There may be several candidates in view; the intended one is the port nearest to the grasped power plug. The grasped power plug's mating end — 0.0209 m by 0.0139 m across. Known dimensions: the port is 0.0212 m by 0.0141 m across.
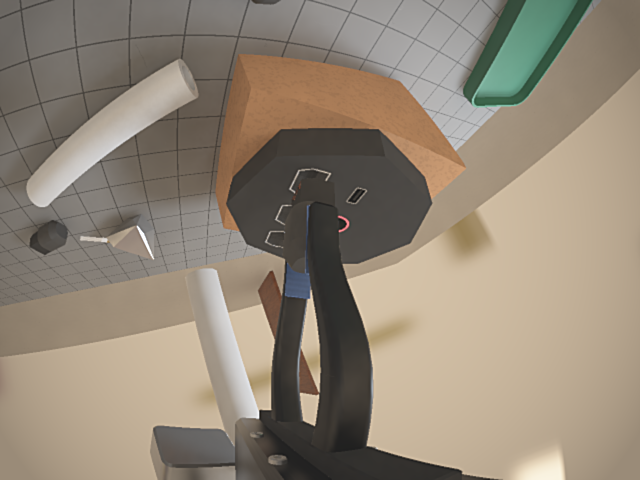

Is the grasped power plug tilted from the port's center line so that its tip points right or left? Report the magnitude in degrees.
left, 0.1°
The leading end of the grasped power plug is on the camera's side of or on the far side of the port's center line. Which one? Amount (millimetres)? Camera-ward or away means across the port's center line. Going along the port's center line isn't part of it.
camera's side, 8 mm
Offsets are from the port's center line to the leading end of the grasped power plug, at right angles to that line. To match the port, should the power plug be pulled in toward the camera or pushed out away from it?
Pushed out
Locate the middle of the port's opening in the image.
(308, 183)
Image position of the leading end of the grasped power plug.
(310, 192)
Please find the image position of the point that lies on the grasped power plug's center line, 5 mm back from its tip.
(310, 201)
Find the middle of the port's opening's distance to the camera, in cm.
13.9 cm
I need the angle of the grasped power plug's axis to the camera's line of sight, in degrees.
50.6°
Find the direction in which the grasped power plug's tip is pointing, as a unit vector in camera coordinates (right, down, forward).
[0.00, -0.88, 0.48]
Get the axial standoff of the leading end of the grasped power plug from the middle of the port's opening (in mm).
12 mm
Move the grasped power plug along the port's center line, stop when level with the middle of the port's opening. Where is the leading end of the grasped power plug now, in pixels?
(311, 172)
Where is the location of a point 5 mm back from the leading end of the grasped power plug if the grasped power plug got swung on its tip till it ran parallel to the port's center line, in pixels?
(310, 201)
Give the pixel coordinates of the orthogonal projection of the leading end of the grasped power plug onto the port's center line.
(307, 203)
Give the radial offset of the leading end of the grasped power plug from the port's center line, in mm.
8 mm
